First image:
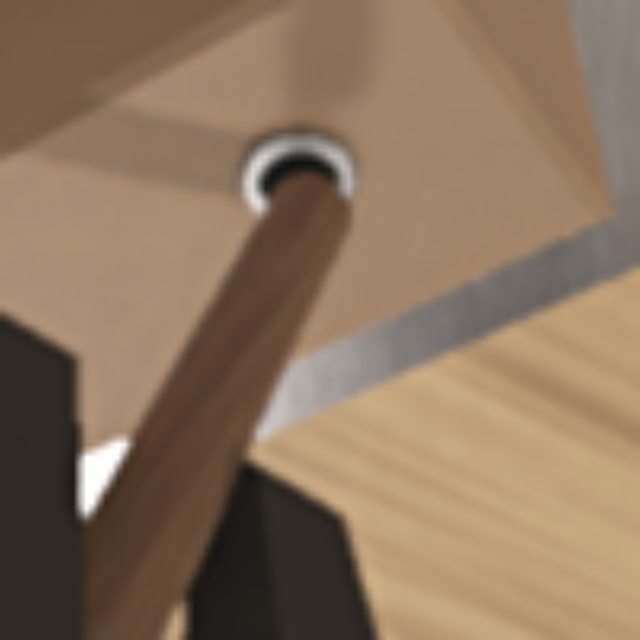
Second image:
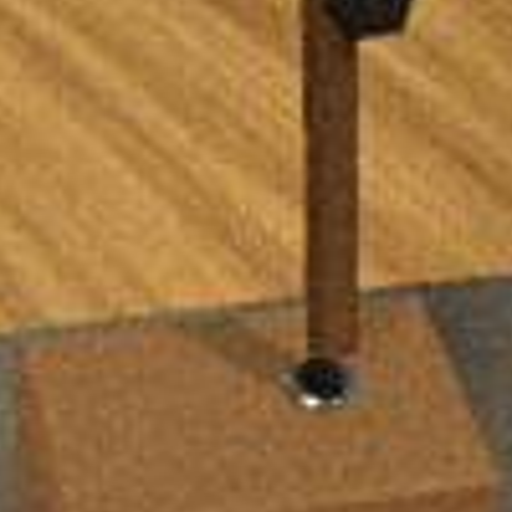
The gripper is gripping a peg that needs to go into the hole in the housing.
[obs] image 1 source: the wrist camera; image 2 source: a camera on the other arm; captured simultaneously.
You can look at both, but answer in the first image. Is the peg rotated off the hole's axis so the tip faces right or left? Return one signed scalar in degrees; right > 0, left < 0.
11
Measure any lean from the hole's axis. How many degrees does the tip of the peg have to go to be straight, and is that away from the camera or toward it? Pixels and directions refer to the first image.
21°, toward the camera
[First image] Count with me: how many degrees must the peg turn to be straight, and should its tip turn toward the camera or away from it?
21 degrees, toward the camera.
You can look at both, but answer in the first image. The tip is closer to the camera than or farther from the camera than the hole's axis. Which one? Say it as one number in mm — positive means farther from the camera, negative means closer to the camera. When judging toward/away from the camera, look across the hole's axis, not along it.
-0.7
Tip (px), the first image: [310, 213]
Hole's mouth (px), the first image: [299, 183]
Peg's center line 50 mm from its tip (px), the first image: [147, 527]
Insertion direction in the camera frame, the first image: [0.04, -0.62, 0.78]
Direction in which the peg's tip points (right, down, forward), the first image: [0.26, -0.30, 0.92]
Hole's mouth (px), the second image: [321, 376]
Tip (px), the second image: [332, 348]
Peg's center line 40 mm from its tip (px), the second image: [328, 29]
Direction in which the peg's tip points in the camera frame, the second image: [0.08, 0.88, 0.47]
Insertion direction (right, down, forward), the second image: [0.03, 0.62, 0.79]
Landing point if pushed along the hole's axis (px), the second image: [328, 374]
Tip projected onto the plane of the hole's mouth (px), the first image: [308, 175]
